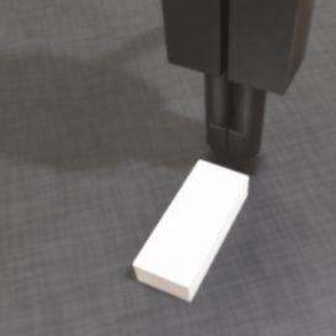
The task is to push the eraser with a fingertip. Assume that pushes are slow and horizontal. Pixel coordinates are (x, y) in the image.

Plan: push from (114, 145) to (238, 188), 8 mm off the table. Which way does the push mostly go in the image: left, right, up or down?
right

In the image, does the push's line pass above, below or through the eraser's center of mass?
Above it

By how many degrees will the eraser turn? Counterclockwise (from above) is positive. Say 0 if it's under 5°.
-45
